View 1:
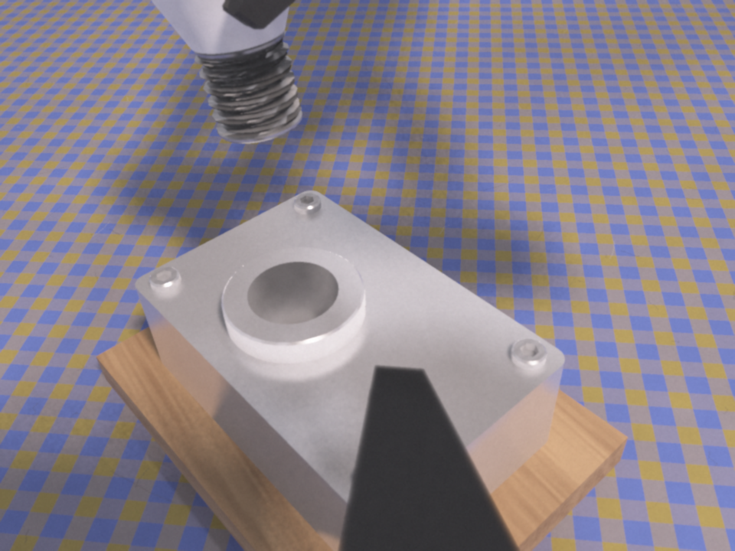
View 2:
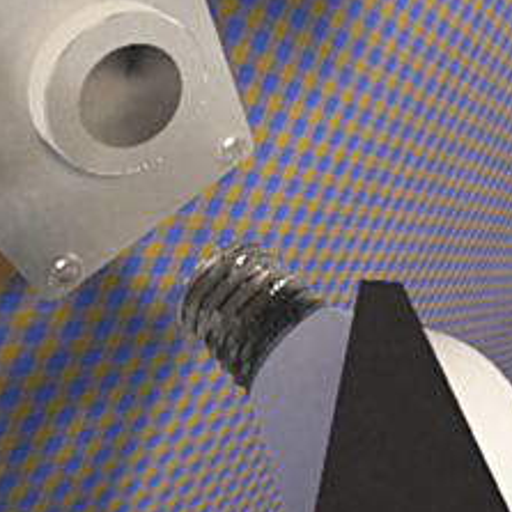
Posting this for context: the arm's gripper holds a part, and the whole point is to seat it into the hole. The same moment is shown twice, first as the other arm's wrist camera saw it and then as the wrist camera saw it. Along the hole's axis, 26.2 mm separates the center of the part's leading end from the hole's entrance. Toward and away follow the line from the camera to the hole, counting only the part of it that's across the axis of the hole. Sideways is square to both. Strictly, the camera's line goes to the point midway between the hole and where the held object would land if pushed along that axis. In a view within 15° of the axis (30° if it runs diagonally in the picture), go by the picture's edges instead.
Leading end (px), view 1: [260, 125]
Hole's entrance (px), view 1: [292, 291]
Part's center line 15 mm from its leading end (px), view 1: [240, 47]
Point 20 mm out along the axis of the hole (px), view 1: [280, 208]
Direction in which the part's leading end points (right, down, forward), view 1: [0.15, 0.80, 0.57]
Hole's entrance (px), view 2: [133, 97]
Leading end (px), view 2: [218, 281]
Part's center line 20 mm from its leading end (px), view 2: [311, 370]
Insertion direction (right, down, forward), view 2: [-0.71, -0.45, 0.54]
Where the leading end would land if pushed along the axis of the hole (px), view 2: [127, 199]
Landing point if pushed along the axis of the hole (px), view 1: [278, 233]

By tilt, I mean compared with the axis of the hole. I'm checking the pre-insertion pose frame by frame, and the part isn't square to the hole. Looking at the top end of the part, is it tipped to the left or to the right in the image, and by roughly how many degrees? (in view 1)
To the left, about 5°

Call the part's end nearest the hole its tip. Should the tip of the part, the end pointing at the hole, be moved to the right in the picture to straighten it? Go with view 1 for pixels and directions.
No

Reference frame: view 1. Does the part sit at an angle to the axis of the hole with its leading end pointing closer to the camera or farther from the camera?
Closer

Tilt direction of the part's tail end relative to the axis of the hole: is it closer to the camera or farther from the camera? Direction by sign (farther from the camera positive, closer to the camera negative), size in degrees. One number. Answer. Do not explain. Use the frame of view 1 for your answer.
7

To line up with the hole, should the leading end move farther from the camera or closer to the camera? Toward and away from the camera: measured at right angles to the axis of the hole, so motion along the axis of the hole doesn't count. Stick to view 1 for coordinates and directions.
Closer

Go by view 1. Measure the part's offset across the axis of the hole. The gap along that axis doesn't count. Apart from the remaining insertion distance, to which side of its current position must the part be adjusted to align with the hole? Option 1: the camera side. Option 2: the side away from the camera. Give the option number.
1

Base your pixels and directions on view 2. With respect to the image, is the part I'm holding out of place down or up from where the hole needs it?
down

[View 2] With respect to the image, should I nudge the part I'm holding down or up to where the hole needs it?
up
